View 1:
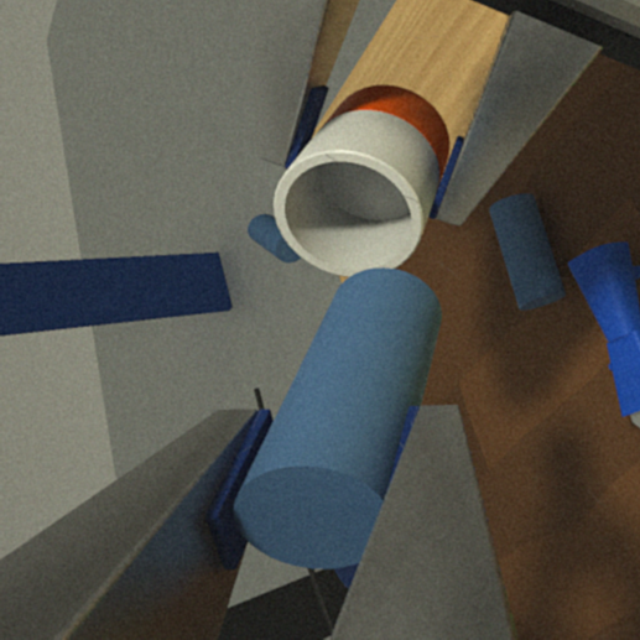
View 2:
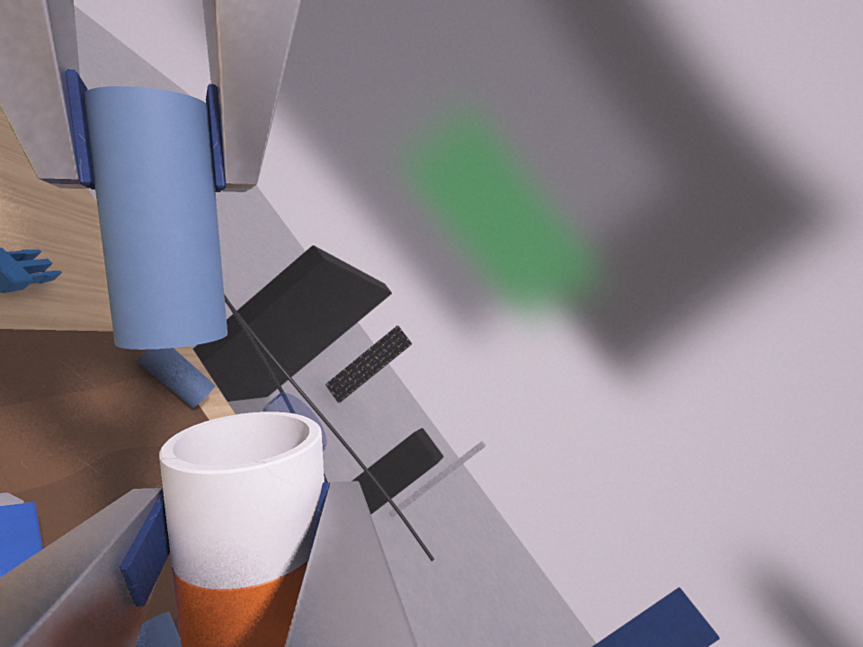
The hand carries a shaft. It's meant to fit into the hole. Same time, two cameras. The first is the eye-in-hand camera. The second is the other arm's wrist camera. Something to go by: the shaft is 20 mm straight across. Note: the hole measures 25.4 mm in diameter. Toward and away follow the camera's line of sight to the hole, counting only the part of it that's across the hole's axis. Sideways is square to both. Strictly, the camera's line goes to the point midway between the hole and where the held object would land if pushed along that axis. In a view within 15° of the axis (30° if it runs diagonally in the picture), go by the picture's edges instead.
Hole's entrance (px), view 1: (348, 217)
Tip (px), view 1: (387, 312)
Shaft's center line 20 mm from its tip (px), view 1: (360, 388)
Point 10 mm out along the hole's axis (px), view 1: (334, 243)
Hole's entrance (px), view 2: (244, 437)
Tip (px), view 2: (173, 338)
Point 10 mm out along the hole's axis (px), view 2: (240, 388)
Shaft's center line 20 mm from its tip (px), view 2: (162, 236)
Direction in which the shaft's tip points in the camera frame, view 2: [0.01, 0.98, 0.17]
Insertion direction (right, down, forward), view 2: [0.01, 0.98, 0.17]
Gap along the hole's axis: 0.0194 m
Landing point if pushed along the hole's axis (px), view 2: (183, 430)
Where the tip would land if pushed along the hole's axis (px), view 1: (407, 256)
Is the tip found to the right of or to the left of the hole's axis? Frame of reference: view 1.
Right
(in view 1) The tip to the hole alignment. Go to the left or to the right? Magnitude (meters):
0.0140 m left
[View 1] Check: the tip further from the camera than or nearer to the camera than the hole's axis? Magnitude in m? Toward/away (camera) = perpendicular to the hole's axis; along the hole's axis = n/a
0.0035 m further
